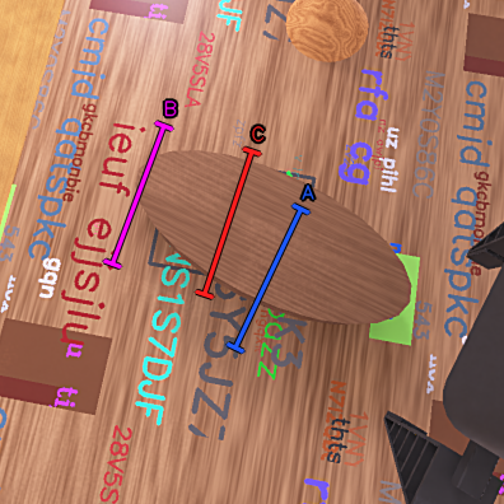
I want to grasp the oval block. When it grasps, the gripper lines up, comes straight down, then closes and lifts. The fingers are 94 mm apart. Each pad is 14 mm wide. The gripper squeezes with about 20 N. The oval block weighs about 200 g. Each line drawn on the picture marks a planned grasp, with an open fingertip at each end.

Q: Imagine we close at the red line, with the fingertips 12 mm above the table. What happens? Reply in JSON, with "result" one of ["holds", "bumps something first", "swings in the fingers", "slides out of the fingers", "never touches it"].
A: {"result": "holds"}
